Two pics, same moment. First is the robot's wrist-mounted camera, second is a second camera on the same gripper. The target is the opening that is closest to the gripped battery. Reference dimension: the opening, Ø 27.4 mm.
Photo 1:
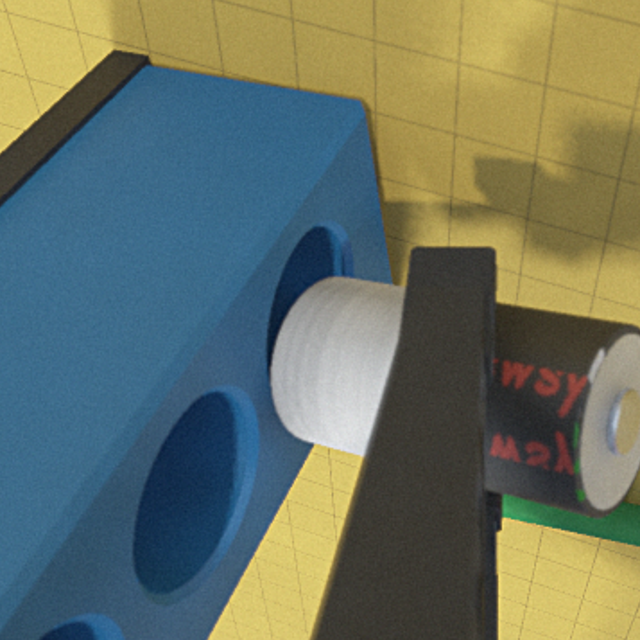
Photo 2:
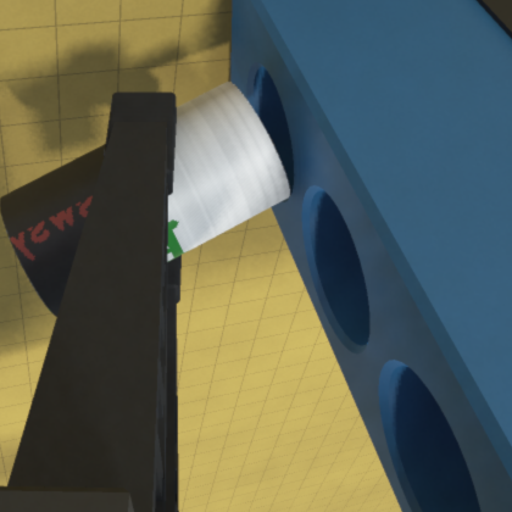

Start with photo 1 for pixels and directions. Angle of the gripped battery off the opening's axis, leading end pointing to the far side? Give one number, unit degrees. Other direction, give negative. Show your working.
If it were straight, the gripped battery would be seen about 67° from end-on
It's seen about 51° from end-on
Its tail end leans 67 - 51 = 16° to the near side, so its leading end points to the far side
Answer: 16
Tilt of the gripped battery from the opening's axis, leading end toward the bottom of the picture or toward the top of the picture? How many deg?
down, 1 degree
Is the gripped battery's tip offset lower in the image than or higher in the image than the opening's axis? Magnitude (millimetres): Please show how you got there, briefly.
Leading end at [328, 358], opening at [313, 312]
Gap along the axis ≈ 4.1 mm
Pushed straight in, it lands at [304, 353]
Its miss has a component of 41.4 px toward the bottom of the picture
Scale that way ≈ 6.38 px/mm
Offset = 41.4 / 6.38 = 6.5 mm
Answer: lower, 6.5 mm
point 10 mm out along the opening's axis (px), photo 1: [372, 325]
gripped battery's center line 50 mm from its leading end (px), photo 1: [620, 421]
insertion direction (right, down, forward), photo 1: [-0.95, -0.19, 0.23]
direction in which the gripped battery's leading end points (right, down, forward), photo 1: [-0.87, -0.13, 0.48]
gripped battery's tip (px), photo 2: [258, 138]
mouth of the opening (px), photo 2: [268, 132]
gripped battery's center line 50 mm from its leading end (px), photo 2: [30, 257]
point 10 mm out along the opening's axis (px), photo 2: [222, 141]
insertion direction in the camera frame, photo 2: [0.97, -0.19, 0.16]
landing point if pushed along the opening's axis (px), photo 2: [277, 134]
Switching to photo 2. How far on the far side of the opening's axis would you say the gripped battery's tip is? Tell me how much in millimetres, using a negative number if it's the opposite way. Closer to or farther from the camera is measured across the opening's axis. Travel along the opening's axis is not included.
-6.4
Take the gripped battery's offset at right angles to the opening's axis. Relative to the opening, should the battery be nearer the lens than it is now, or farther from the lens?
Farther
